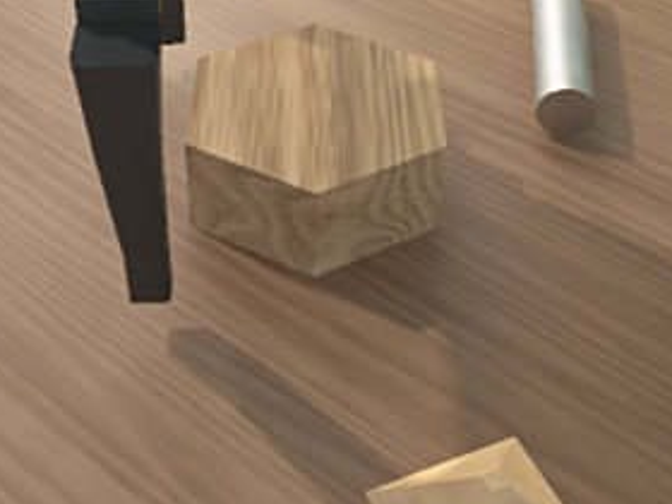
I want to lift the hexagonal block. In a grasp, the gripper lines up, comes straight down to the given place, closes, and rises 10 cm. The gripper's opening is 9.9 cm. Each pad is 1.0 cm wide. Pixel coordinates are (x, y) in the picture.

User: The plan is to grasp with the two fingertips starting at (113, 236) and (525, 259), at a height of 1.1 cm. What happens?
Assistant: It slips out as the fingers close.
